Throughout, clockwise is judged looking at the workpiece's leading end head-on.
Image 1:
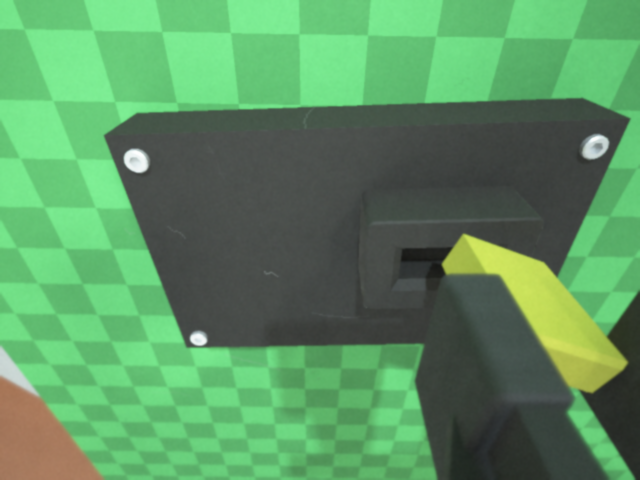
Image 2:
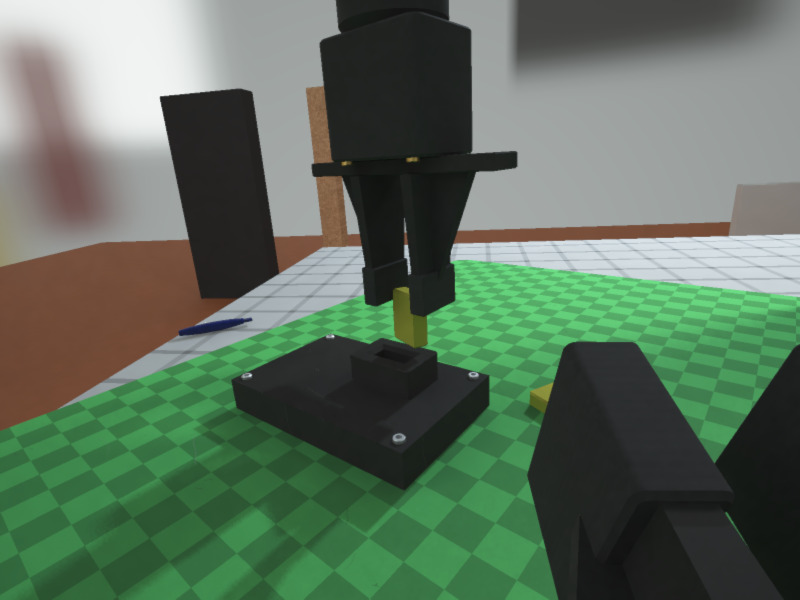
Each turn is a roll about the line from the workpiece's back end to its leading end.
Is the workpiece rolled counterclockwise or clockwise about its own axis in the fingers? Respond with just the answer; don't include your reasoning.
counterclockwise
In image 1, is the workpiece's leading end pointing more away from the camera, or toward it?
away
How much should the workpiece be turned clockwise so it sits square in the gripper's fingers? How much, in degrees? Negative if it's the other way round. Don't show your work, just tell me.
21
